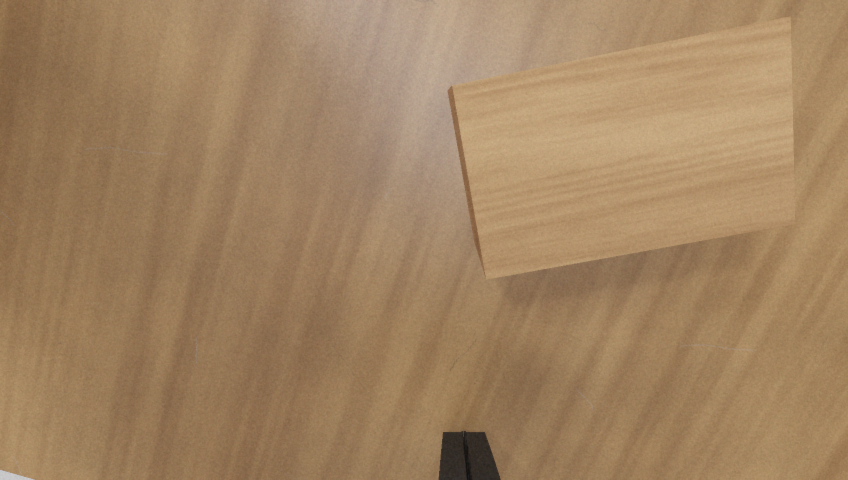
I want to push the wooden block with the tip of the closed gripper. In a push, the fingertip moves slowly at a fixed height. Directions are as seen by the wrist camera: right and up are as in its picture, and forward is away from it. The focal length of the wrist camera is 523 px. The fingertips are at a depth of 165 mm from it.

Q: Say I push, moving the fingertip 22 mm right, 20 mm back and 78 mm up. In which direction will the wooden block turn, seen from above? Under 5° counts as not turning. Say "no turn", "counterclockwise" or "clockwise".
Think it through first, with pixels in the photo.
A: The push goes from (463, 442) to (548, 187).
In the photo, it goes mostly up.
The center of mass is at (603, 150). Projected to the push's height, it's at (588, 146).
The push's line passes left of the center of mass.
Pushing up, left of the center of mass, turns it clockwise.
Answer: clockwise
